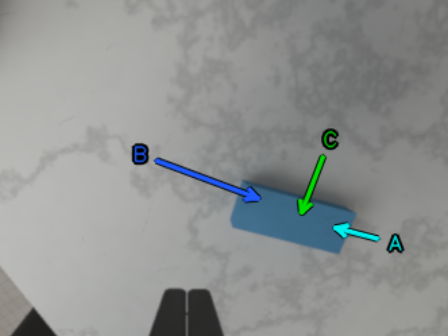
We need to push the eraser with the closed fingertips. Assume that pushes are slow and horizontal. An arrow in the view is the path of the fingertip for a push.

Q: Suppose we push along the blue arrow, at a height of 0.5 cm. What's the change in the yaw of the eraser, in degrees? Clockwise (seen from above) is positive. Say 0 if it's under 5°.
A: 0
